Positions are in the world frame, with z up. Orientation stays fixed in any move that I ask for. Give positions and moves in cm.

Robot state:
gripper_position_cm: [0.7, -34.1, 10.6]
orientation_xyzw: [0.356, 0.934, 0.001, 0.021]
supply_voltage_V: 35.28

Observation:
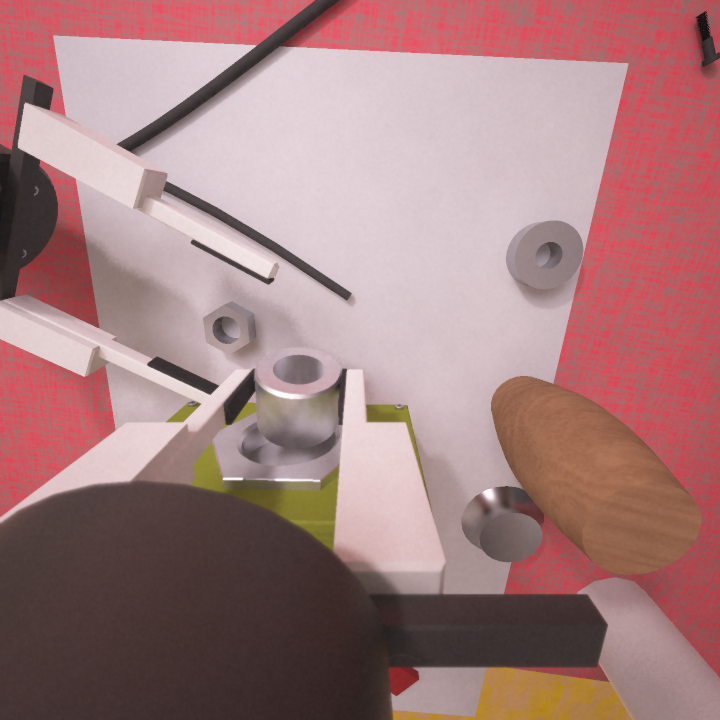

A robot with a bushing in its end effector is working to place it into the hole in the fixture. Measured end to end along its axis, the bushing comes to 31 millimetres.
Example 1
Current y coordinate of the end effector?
-34.1 cm

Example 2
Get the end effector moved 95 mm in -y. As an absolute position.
[0.7, -43.6, 10.6]
